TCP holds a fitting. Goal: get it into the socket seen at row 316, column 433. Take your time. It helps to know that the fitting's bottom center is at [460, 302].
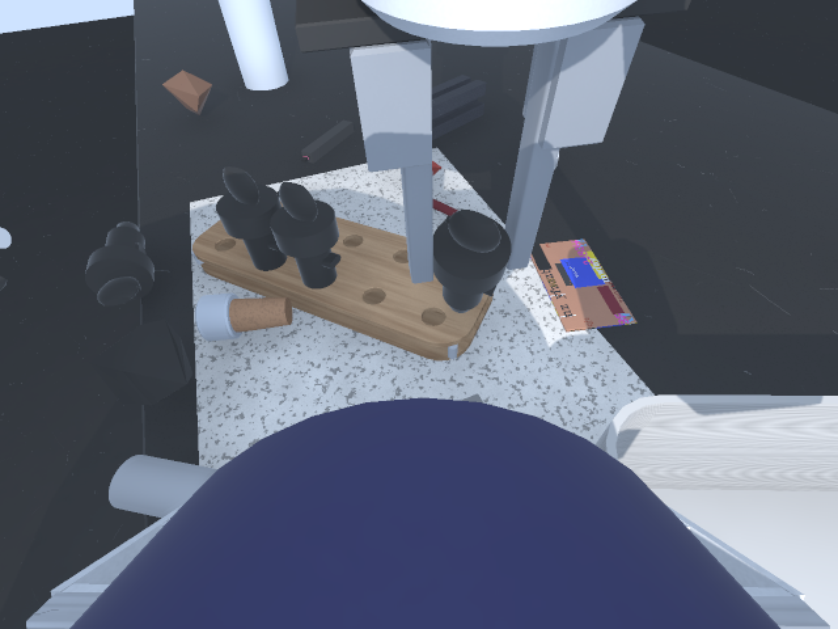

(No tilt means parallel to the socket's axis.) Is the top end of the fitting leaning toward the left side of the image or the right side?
Right side
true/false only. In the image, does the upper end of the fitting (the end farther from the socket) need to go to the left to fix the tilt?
true
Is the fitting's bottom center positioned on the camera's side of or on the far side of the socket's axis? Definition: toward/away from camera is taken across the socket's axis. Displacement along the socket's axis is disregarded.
far side
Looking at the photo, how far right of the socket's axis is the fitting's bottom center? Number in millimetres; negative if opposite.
14
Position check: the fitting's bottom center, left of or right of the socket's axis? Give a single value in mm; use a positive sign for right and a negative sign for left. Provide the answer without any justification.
14
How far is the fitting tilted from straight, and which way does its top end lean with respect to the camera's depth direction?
16 degrees, top end toward the camera
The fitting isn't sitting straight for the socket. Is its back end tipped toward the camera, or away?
Toward
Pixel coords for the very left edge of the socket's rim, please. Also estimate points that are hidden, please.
[421, 315]
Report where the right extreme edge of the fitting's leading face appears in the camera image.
[471, 303]
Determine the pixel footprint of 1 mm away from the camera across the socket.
1.4
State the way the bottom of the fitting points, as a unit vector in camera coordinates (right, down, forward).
[0.01, 0.42, 0.91]
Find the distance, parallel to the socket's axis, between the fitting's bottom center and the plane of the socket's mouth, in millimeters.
5 mm
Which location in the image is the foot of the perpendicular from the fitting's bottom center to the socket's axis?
[433, 309]
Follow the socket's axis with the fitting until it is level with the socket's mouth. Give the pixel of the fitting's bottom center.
[460, 309]
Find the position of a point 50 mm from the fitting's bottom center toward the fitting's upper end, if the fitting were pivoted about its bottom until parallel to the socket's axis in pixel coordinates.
[465, 226]
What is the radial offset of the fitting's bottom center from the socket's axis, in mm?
15 mm
